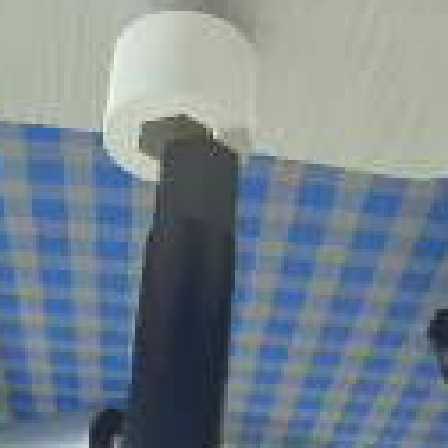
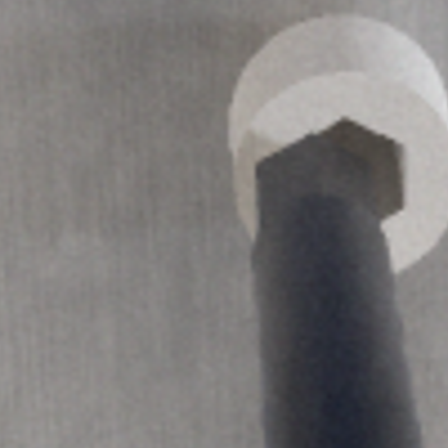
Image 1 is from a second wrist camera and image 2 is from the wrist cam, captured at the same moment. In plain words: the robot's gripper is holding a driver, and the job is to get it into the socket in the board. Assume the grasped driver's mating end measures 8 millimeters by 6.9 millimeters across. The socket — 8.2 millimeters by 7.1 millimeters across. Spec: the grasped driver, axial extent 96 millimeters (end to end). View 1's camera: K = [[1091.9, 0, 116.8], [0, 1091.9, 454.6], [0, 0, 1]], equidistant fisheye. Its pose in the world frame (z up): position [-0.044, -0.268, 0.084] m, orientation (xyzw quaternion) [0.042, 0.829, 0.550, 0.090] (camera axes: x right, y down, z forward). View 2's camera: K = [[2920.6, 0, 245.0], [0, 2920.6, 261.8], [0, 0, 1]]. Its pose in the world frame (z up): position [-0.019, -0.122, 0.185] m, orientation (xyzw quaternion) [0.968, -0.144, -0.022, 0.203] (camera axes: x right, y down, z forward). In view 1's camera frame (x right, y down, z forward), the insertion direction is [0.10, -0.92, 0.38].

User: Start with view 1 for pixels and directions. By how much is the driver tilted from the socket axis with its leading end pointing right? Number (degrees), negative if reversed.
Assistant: 1
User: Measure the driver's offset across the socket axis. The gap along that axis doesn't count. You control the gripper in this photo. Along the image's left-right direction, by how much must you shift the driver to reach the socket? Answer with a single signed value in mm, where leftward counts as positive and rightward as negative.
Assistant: +2.2 mm
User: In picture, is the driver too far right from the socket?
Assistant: Yes
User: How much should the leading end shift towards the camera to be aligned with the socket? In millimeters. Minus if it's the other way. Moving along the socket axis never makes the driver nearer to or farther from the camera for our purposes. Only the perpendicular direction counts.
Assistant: 0.2
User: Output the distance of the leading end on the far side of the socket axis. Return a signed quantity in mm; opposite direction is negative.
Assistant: 0.2
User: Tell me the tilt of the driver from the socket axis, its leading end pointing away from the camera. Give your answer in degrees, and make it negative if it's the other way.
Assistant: 1
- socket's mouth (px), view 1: x=177, y=141
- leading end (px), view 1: x=199, y=157
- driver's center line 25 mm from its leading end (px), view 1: x=176, y=396
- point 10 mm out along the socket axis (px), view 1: x=168, y=228
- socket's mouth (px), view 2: x=347, y=179
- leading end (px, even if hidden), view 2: x=311, y=189
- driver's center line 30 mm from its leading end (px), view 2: x=340, y=419
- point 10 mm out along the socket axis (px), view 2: x=355, y=243
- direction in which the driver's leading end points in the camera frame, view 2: [-0.03, -0.42, 0.91]
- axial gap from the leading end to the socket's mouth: 1.5 mm
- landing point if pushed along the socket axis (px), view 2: x=311, y=180
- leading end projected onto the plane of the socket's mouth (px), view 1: x=200, y=145
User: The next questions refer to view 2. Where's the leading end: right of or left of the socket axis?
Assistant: left
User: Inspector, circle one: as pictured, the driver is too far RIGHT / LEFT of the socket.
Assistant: Left
